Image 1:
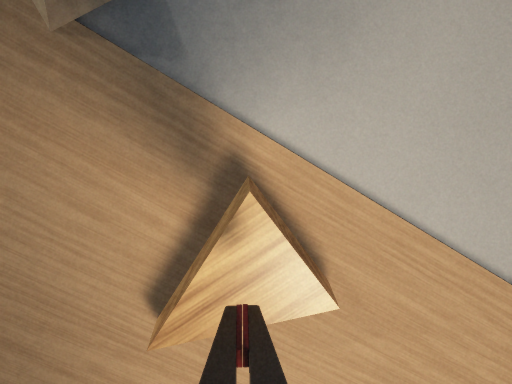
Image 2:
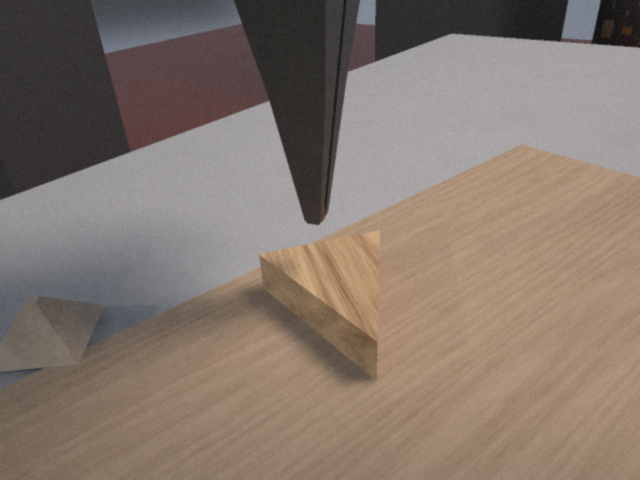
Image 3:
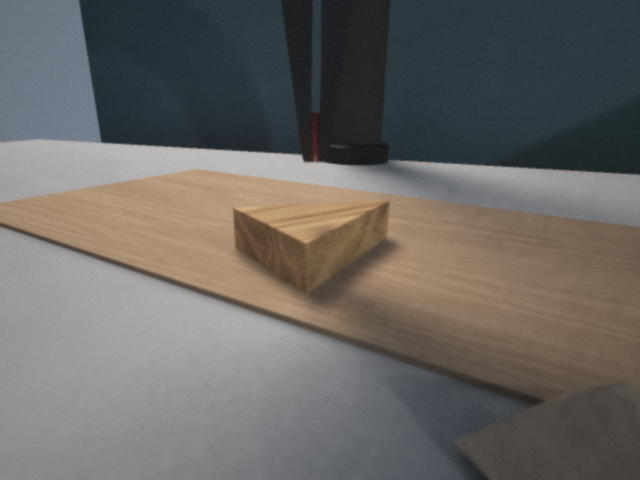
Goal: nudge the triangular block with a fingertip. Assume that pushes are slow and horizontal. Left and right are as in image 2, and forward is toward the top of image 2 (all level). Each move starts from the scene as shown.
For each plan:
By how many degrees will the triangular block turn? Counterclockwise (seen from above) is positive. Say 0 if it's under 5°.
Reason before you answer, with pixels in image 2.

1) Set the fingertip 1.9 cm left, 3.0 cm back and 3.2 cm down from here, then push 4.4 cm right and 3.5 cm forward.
Center of mass: [337, 287]
Path: [275, 323] to [375, 270]
Looking along the push, its line passes 0.6 cm right of the center of mass.
Pushing on the right turns it counterclockwise.
Answer: 43

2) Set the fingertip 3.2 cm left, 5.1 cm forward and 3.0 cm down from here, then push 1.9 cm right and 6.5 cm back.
Center of mass: [337, 287]
Path: [262, 225] to [290, 296]
Looking along the push, its line passes 2.3 cm right of the center of mass.
Pushing on the right turns it counterclockwise.
Answer: 45

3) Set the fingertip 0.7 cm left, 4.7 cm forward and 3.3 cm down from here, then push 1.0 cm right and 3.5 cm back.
Center of mass: [337, 287]
Path: [308, 230] to [327, 265]
The line of the push goes through the center of mass.
That leaves almost no lever to turn it.
Answer: 0
